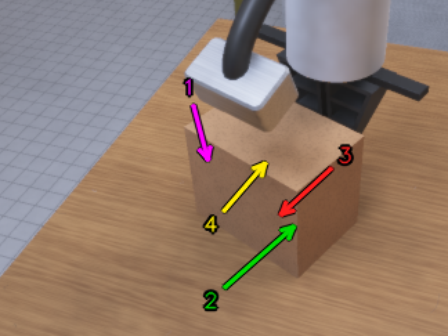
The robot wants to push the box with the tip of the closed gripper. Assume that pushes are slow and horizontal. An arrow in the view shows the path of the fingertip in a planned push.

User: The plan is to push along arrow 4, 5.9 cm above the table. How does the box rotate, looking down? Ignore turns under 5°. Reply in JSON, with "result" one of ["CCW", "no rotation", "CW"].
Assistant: {"result": "no rotation"}
